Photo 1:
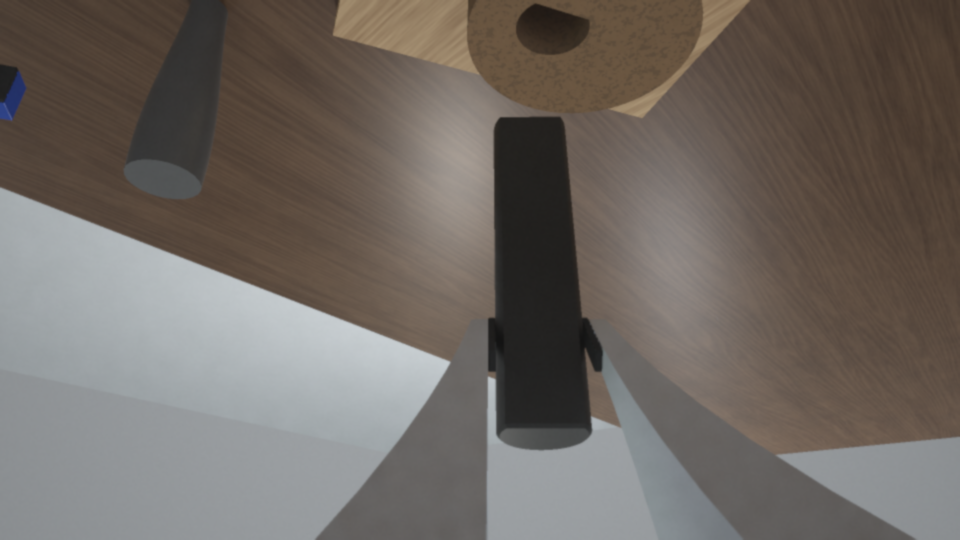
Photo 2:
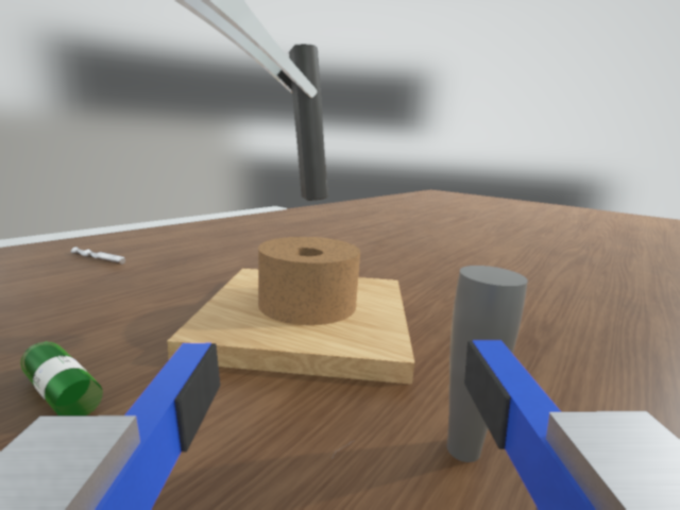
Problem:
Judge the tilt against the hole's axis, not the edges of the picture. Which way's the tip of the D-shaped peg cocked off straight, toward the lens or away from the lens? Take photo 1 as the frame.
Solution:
Away
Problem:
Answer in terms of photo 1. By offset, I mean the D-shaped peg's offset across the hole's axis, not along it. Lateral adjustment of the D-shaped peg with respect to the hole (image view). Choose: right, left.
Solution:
Right
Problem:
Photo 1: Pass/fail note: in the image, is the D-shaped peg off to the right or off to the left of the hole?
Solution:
Off to the left
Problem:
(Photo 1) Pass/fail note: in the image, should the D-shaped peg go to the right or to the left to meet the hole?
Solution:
To the right
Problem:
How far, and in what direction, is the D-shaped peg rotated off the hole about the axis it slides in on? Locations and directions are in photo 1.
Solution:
21 degrees counterclockwise
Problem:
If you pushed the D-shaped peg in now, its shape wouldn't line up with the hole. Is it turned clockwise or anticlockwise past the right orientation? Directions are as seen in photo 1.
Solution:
It's turned anticlockwise past it.
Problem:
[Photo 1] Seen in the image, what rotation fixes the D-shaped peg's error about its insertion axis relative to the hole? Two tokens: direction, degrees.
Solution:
clockwise 21
